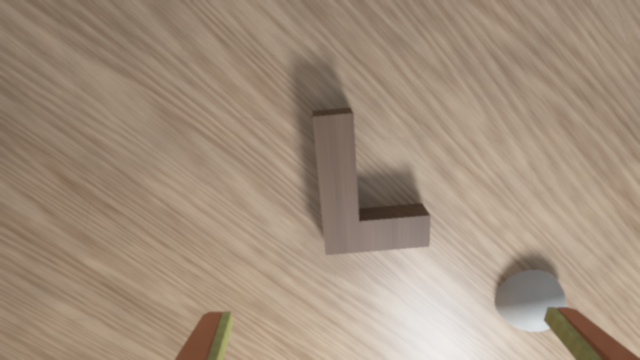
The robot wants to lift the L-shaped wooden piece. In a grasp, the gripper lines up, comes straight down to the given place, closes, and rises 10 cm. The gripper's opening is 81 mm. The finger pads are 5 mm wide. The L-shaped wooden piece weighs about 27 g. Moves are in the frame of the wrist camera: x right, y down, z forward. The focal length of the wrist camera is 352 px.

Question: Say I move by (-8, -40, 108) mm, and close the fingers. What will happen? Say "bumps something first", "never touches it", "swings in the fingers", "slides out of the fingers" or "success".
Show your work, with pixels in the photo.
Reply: Open fingertips: (265, 171) and (408, 170)
Their height above the table: 10 mm
Way in: clear.
The fingers overlap it by 6 mm from their tips.
Width at the pads: 21 mm
Once gripped, the pads press on it about 5° from head-on.
Weight: about 27 g
Center of mass: (356, 199), 22 mm horizontally from the middle of where it's gripped
The pads can hold that.
Answer: success
